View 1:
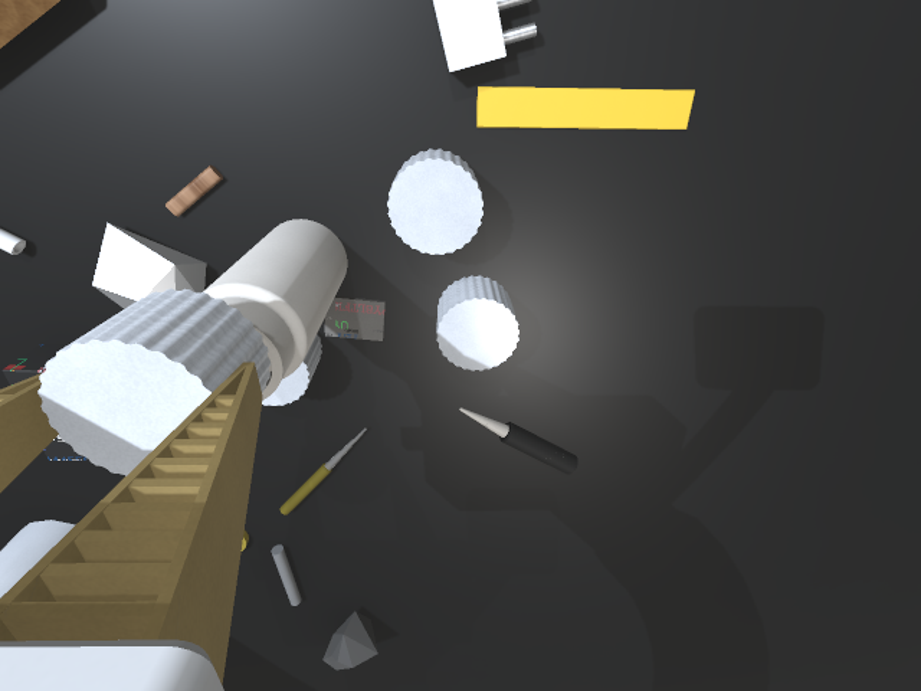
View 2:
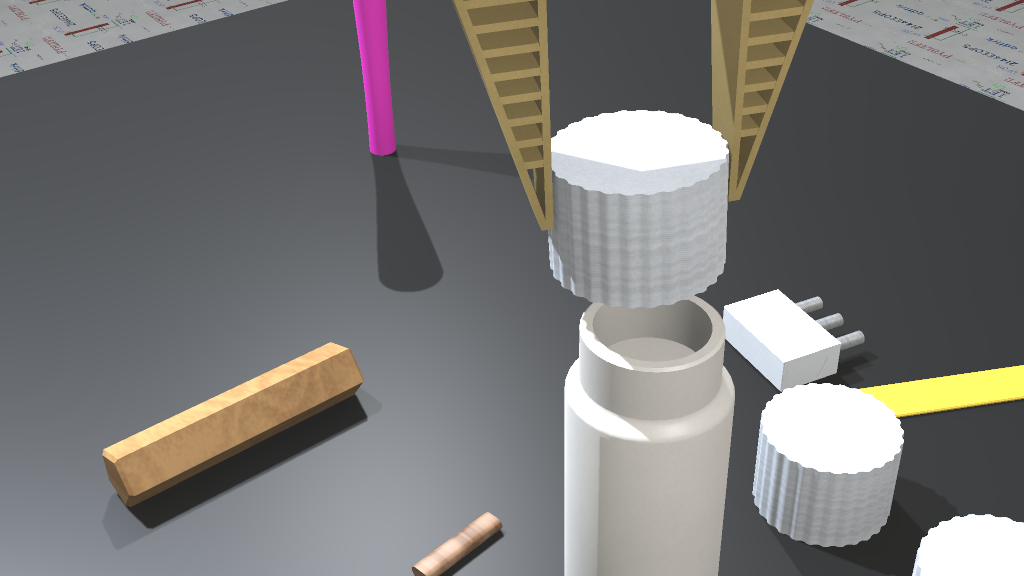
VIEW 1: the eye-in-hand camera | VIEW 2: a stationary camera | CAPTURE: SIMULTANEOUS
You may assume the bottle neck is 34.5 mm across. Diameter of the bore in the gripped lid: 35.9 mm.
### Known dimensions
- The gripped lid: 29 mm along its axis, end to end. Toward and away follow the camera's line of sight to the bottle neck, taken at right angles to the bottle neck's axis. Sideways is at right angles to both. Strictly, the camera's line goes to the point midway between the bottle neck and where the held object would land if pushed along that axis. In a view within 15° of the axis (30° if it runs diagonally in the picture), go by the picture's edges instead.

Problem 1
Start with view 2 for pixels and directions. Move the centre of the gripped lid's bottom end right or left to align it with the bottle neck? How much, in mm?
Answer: 4.2 mm right

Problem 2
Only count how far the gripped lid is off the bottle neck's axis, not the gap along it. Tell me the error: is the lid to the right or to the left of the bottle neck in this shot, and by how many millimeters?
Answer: To the left, 4.2 millimeters

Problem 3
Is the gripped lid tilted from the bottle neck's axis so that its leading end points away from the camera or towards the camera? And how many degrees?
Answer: 1° towards

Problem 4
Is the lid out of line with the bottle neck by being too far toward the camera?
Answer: No

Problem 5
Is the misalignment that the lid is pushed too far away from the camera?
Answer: Yes

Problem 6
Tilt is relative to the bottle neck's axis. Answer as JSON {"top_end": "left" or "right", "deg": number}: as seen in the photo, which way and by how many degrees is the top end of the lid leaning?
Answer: {"top_end": "left", "deg": 2}

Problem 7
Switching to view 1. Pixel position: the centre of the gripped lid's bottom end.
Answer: (197, 355)

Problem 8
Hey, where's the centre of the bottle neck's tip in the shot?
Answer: (227, 364)

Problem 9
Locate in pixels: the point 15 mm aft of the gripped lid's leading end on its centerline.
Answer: (168, 383)

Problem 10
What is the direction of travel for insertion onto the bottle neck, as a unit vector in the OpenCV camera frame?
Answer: [-0.05, -0.48, 0.87]

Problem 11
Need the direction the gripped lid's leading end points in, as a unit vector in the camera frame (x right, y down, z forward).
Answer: [-0.01, -0.46, 0.89]

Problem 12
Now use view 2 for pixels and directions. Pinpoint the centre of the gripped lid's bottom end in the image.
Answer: (637, 259)

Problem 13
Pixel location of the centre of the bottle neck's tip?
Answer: (652, 325)

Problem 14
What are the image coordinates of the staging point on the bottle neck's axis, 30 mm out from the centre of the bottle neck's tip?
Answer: (657, 216)

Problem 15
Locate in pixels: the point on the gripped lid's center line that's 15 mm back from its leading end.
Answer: (636, 204)

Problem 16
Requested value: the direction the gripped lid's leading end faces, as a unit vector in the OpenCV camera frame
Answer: [0.07, 0.83, 0.55]

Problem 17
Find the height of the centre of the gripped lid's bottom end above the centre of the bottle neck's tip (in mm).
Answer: 11.9

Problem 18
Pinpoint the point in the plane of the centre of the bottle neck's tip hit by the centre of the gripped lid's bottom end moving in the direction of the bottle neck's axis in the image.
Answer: (635, 300)

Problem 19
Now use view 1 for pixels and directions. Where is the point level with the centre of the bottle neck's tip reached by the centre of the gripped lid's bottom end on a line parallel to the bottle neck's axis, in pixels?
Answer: (215, 335)
